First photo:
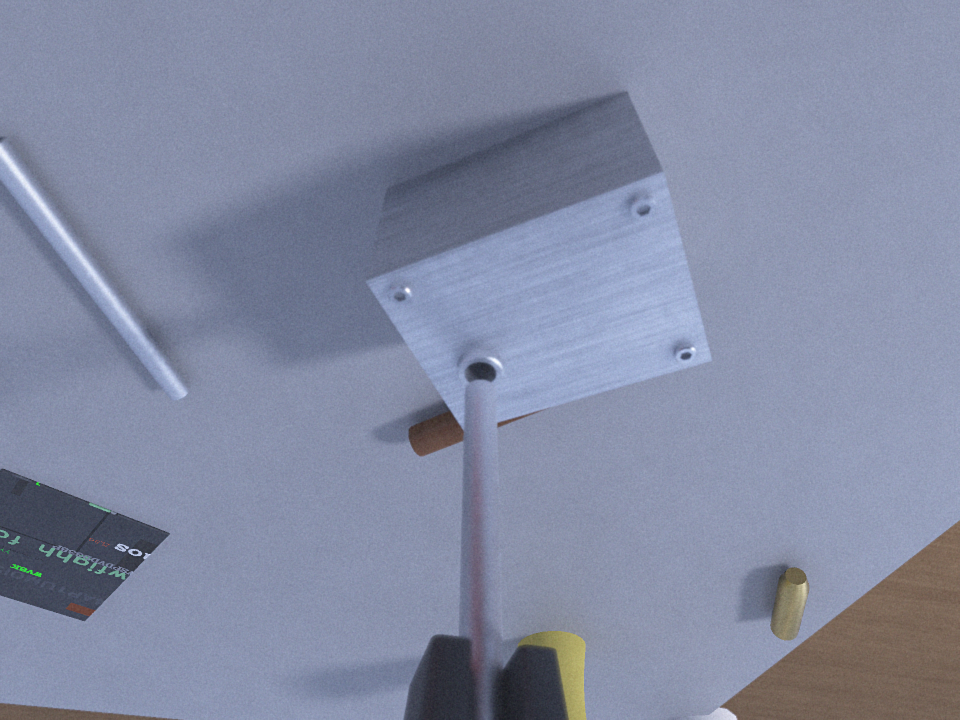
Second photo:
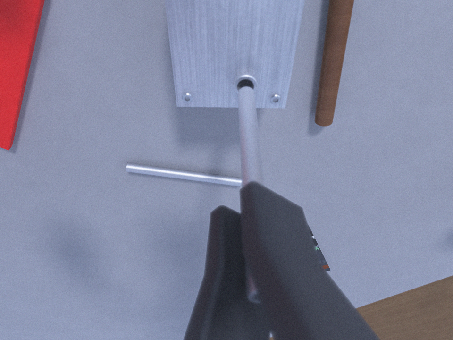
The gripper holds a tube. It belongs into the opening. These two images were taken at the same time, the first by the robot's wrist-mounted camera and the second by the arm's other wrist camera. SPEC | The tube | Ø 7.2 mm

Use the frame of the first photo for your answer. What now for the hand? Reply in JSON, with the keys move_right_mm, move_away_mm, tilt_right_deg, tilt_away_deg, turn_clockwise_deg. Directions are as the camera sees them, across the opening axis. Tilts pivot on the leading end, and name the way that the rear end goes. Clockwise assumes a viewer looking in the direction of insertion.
{"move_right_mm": 0.0, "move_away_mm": 0.0, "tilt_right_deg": 0, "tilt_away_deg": 0, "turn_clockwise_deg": 0}
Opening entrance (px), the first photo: (480, 374)
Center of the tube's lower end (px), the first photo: (480, 391)
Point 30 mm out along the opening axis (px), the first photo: (480, 475)
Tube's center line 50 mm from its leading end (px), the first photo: (480, 593)
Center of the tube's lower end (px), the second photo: (246, 94)
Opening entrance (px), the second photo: (245, 86)
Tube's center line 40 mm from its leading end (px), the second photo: (251, 157)
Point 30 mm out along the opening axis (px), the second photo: (248, 129)
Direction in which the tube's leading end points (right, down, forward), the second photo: [0.00, -0.72, 0.69]
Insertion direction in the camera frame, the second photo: [0.00, -0.72, 0.69]
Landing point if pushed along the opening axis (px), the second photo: (245, 86)
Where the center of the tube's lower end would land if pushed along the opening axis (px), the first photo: (480, 374)
